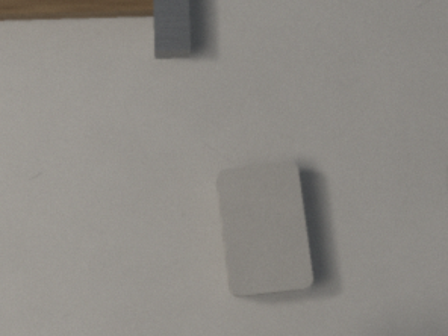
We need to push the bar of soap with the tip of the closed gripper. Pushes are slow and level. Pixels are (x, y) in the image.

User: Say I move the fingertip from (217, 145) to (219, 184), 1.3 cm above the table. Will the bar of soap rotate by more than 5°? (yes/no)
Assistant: yes
